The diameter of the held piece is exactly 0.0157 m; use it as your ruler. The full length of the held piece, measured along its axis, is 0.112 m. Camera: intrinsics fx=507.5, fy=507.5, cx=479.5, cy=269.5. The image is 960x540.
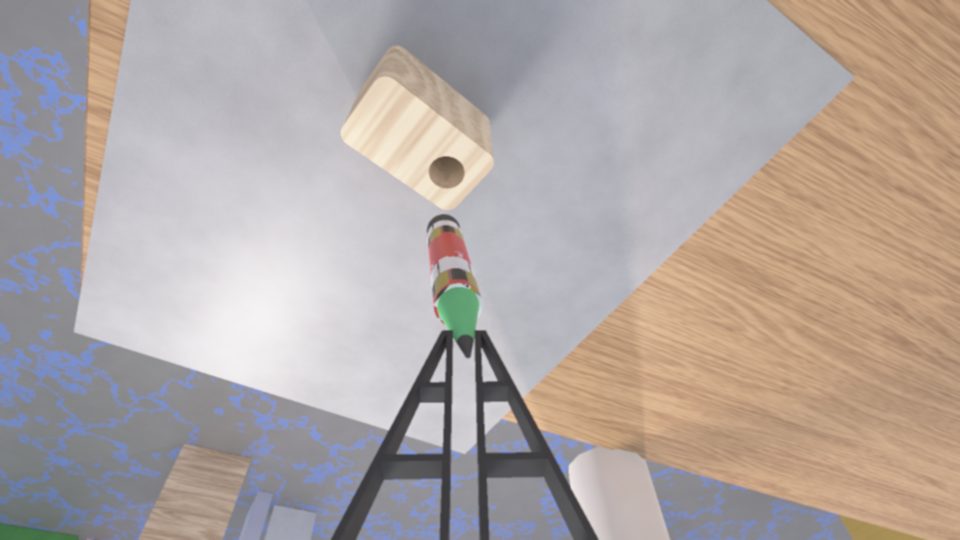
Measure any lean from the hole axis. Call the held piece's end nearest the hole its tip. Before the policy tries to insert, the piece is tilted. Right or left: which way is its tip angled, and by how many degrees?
Left, 4 degrees
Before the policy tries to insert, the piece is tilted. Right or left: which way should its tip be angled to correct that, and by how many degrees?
Right, 4 degrees
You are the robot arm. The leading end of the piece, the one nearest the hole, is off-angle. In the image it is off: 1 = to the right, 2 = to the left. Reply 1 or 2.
2
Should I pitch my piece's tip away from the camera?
No.
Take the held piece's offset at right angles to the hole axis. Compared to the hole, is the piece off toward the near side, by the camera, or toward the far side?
Toward the far side, 16 mm.
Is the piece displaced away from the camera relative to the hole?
Yes
